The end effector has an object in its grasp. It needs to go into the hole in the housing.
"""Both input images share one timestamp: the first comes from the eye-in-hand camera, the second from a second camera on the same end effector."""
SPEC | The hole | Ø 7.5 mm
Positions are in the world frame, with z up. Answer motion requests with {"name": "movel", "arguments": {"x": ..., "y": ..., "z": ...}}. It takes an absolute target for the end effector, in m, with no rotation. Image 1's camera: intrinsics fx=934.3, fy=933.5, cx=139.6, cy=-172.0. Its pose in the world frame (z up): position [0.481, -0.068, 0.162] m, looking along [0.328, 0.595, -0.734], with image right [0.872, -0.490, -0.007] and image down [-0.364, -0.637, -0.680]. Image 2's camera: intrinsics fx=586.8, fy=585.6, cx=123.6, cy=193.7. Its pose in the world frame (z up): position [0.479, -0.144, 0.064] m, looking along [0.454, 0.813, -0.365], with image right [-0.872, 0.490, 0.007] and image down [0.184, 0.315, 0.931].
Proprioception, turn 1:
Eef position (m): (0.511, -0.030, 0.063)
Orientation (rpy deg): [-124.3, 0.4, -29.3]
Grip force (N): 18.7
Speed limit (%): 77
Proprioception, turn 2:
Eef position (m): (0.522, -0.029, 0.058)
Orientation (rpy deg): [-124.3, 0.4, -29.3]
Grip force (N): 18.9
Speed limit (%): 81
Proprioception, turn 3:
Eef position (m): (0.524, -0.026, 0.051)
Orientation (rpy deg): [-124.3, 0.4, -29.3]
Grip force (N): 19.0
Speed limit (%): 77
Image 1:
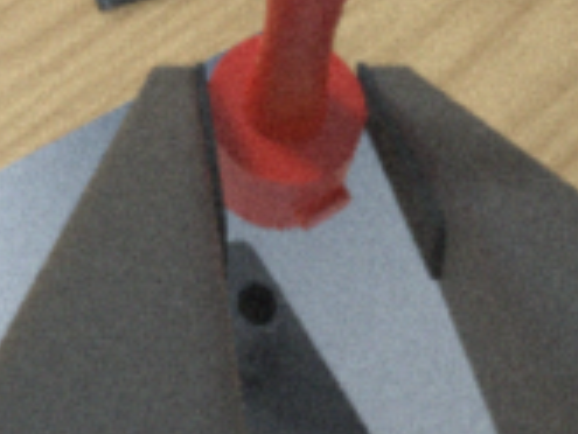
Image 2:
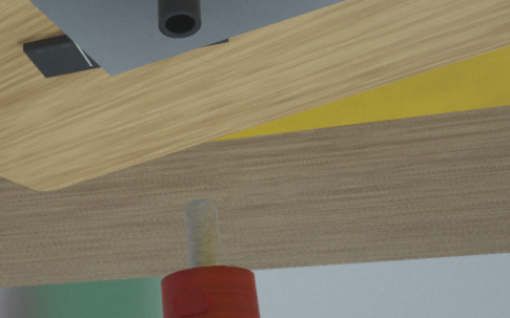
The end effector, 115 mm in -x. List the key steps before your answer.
Now at (0.524, -0.026, 0.051)
Move by (-0.115, 0.000, 0.000)
x: 0.524 - 0.115 = 0.409
y: -0.026 + 0.000 = -0.026
z: 0.051 + 0.000 = 0.051
=> {"name": "movel", "arguments": {"x": 0.409, "y": -0.026, "z": 0.051}}
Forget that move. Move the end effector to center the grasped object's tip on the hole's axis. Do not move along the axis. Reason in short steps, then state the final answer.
Now at (0.524, -0.026, 0.051)
Move by (0.001, -0.003, 0.000)
x: 0.524 + 0.001 = 0.525
y: -0.026 - 0.003 = -0.029
z: 0.051 + 0.000 = 0.051
=> {"name": "movel", "arguments": {"x": 0.525, "y": -0.029, "z": 0.051}}
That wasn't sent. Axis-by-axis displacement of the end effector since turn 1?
(0.013, 0.004, -0.012)
